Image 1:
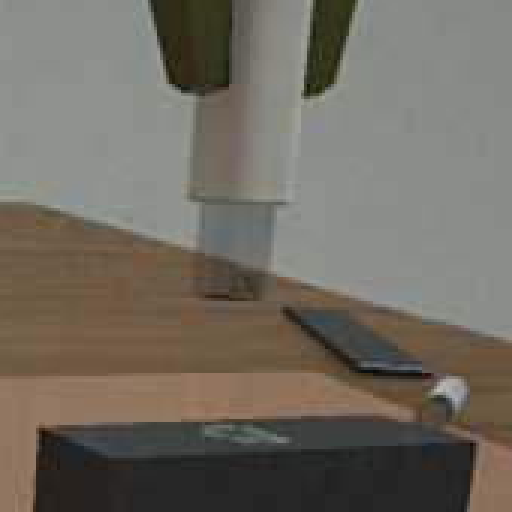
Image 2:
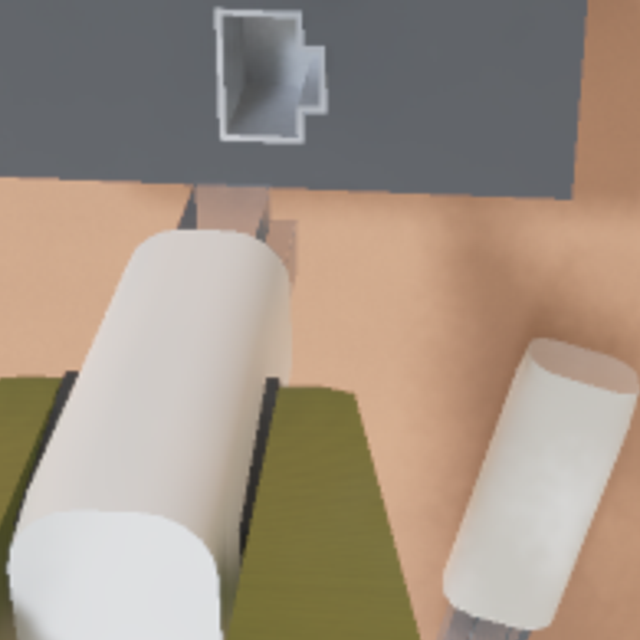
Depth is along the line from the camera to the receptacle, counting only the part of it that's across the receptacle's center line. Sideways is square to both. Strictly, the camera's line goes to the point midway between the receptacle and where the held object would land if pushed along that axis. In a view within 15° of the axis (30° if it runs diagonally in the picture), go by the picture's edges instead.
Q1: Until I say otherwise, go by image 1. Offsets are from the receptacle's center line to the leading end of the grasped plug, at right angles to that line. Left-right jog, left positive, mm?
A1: -4.7 mm
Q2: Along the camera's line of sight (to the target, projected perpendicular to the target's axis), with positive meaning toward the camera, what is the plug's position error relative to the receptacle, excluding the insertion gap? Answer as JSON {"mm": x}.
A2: {"mm": -6.5}
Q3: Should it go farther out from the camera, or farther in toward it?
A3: Farther in toward the camera, 6.5 mm.
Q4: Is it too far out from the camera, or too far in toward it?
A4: Too far out from the camera, 6.5 mm.
